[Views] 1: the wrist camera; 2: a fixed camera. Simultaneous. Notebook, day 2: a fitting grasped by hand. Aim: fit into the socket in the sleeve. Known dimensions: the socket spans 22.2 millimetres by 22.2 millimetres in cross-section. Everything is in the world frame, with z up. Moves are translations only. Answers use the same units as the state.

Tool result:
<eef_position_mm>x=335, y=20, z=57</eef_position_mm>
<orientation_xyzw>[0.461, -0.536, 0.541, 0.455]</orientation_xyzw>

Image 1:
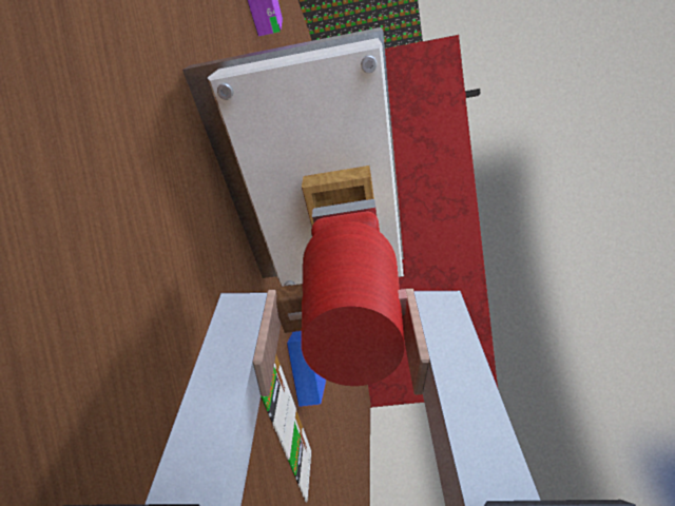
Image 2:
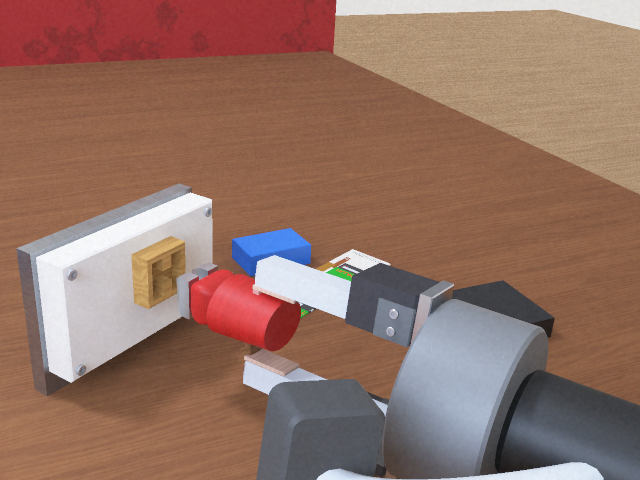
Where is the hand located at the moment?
x=335, y=20, z=57
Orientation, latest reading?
[0.461, -0.536, 0.541, 0.455]
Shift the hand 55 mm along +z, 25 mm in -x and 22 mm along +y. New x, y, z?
x=310, y=42, z=112
